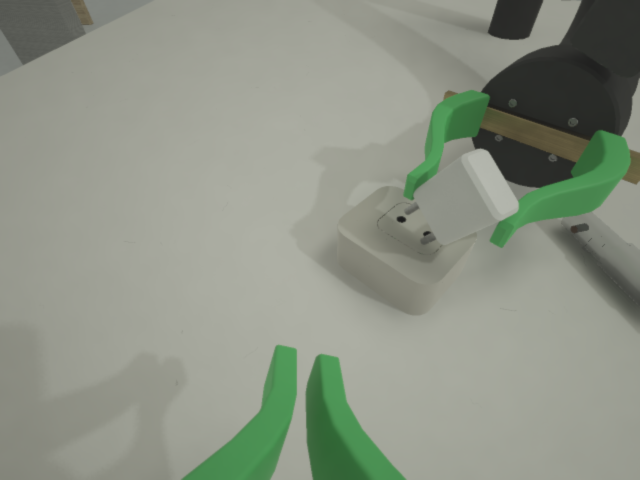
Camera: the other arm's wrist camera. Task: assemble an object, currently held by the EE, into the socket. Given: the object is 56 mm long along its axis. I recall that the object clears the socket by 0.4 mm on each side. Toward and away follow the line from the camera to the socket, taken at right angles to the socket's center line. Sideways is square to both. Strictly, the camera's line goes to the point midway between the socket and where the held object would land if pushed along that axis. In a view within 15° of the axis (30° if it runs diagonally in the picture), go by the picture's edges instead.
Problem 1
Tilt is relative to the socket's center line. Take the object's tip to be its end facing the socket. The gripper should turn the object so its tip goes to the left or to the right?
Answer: So the tip goes to the right.
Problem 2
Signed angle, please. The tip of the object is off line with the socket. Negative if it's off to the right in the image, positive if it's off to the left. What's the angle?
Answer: 28°
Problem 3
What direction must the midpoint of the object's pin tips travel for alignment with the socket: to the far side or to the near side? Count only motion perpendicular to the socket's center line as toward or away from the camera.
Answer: far side
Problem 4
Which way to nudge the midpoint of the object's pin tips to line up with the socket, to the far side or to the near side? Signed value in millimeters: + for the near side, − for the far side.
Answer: -8
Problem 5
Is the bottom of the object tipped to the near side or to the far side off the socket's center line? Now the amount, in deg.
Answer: far side, 14 deg
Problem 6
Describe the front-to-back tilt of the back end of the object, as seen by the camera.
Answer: Leaning toward the camera
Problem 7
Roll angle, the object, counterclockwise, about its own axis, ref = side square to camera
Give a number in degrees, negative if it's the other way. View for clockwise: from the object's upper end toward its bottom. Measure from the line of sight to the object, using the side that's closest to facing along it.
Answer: -4
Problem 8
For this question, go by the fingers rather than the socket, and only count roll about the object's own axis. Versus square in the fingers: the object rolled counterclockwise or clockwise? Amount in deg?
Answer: clockwise, 14 deg
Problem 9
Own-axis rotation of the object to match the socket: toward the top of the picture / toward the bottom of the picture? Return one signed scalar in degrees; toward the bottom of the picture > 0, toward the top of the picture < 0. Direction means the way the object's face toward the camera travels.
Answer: 14
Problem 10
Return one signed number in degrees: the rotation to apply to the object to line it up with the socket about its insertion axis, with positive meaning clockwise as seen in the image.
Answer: -14
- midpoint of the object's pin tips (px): [414, 226]
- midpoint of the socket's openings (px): [414, 226]
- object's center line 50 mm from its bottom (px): [482, 187]
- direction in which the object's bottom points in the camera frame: [-0.35, 0.31, 0.88]
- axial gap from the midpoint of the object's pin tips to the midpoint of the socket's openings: 8 mm
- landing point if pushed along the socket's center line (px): [412, 235]
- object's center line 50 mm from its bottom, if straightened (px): [434, 150]
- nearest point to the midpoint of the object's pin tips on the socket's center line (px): [416, 217]
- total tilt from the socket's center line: 31 deg
